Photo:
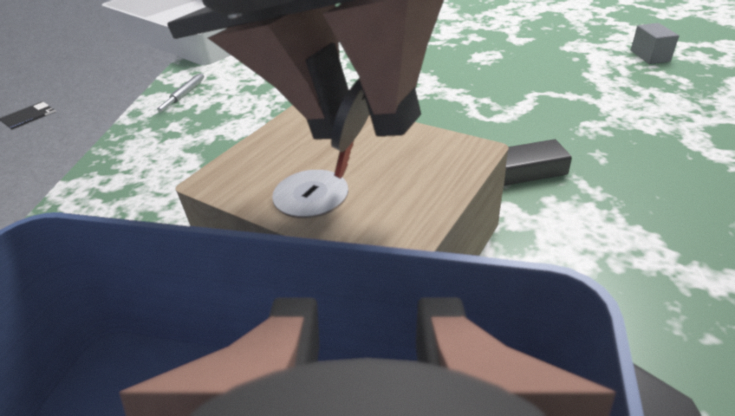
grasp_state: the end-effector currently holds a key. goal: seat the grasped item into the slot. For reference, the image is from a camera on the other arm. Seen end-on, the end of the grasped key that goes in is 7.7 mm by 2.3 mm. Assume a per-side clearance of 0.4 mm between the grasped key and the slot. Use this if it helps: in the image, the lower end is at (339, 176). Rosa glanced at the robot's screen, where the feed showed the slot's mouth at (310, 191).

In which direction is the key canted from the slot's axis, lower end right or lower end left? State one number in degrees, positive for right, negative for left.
-14

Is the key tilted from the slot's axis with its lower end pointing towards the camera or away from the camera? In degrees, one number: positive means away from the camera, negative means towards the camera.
15

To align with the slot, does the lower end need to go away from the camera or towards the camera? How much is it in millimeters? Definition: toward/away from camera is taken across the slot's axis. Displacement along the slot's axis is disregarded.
Away, 2.0 mm

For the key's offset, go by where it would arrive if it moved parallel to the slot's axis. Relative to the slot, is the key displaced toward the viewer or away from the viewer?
Toward the viewer

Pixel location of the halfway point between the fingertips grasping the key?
(366, 127)

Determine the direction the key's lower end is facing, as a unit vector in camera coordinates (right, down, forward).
[-0.21, 0.61, 0.76]

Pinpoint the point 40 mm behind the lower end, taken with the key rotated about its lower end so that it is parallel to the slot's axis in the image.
(326, 79)

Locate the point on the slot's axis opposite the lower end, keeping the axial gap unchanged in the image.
(307, 178)

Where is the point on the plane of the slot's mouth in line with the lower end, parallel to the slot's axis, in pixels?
(341, 189)
